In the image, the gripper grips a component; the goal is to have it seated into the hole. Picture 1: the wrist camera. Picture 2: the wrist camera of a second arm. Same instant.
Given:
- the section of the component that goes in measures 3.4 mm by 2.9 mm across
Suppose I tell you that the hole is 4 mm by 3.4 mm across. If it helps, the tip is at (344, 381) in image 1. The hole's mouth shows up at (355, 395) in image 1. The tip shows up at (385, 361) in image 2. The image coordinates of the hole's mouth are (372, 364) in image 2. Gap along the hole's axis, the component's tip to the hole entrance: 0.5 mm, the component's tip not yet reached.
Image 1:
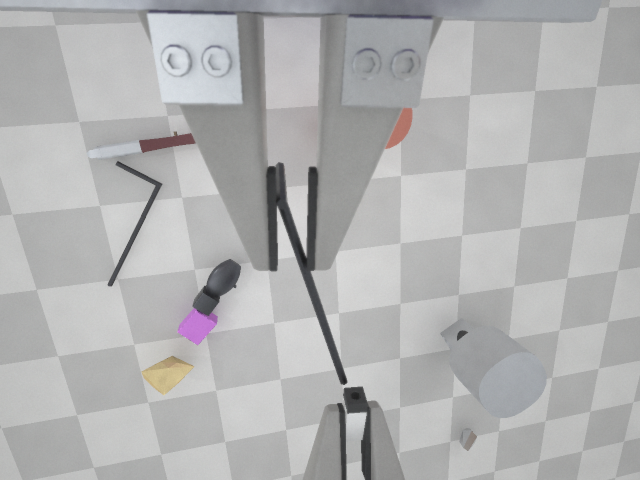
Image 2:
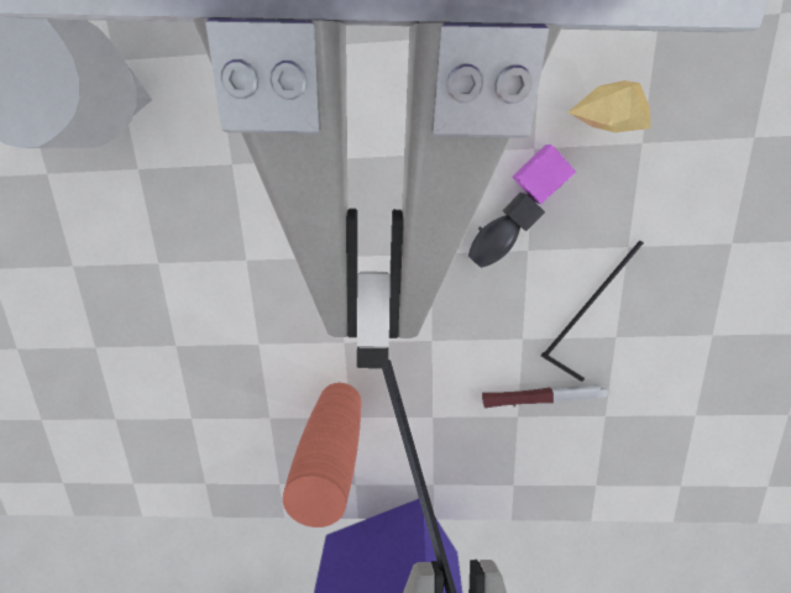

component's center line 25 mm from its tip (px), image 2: (410, 447)
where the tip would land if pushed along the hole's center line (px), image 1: (343, 382)

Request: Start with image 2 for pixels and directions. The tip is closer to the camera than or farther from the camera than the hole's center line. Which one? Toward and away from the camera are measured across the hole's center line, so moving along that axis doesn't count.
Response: farther

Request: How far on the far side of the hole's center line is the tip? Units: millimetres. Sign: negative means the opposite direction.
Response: 6
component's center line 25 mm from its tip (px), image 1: (329, 340)
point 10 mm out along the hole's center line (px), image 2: (371, 402)

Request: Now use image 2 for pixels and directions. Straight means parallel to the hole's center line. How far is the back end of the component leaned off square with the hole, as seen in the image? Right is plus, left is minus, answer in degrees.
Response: 17°

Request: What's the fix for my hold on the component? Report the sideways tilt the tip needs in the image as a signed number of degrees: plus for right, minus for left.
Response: 17°

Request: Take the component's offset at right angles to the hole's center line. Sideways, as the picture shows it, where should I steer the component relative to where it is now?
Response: Further left
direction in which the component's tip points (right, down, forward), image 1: [0.27, 0.81, 0.53]
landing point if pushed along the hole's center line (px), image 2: (385, 359)

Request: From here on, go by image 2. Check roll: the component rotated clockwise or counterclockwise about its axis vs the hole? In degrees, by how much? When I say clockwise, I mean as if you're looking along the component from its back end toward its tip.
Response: Unclear from this view: probably between 27° clockwise and 4° counterclockwise. A closer look or another angle would help.
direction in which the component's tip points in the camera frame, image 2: [-0.27, -0.96, -0.08]
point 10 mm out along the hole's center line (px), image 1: (358, 378)

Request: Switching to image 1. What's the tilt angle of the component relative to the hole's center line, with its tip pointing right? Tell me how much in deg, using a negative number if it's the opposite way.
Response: 16

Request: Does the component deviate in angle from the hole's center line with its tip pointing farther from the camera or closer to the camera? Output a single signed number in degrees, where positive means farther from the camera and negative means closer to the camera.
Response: 6

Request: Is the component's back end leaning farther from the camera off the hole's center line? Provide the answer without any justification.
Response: no
